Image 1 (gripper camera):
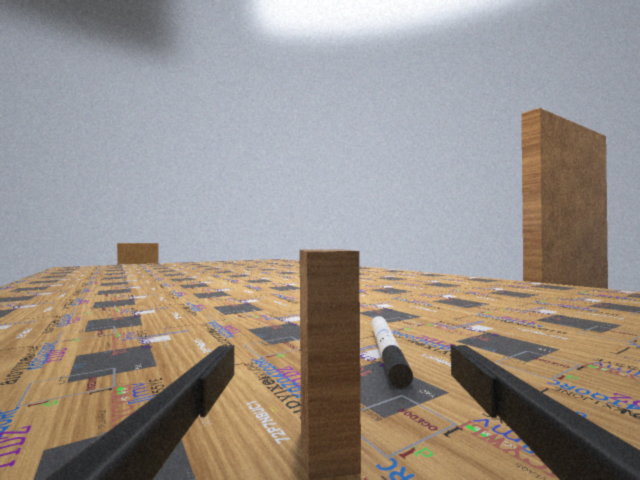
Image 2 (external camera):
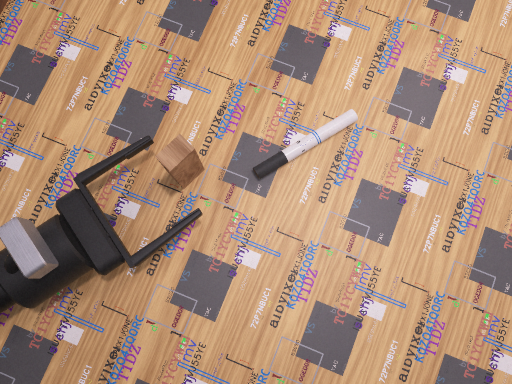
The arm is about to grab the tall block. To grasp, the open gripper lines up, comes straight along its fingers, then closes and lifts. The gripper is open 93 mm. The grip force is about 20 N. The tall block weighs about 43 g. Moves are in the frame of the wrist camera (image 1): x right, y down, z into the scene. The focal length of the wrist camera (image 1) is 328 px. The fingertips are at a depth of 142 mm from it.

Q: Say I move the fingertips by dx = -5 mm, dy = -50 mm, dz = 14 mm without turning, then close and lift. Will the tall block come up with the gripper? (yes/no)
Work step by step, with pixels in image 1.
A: Open fingertips: (232, 244) and (428, 243)
Their height above the table: 97 mm
Way in: clear.
The fingers overlap it by 20 mm from their tips.
Width at the pads: 24 mm
Once gripped, the pads press on it head-on.
Weight: about 43 g
Center of mass: (327, 350)
The pads can hold that.
Answer: yes

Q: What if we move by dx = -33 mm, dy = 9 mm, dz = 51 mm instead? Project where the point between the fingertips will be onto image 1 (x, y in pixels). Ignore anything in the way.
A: (279, 342)
